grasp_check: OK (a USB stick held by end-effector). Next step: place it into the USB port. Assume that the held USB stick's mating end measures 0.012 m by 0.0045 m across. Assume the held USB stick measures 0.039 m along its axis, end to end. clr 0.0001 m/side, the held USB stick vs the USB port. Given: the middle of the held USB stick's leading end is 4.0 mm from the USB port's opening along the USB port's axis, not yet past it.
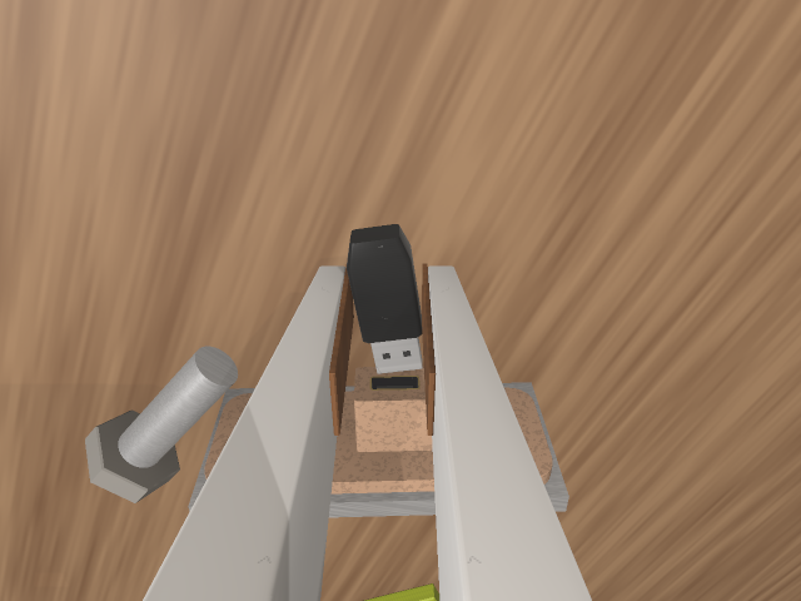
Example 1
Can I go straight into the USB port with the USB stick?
No. Swing the USB stick's rear end 8.4° right, pivoting on its leading end. Shift the USB stick 1.3 mm left and 1.9 mm toward the camera. Then slide it straight in.
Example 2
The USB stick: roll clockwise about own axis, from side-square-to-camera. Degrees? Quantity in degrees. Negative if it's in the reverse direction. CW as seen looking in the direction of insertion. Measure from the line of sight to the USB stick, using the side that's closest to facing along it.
6.8
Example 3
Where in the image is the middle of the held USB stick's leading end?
[399, 366]
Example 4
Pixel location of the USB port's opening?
[394, 382]
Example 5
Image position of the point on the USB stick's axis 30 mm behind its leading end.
[381, 268]
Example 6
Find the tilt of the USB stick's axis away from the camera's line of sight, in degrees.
51.5°
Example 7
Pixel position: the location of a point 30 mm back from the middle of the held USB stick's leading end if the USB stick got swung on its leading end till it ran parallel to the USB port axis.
[399, 267]
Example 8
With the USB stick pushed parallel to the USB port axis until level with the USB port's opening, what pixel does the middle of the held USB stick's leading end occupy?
[399, 378]
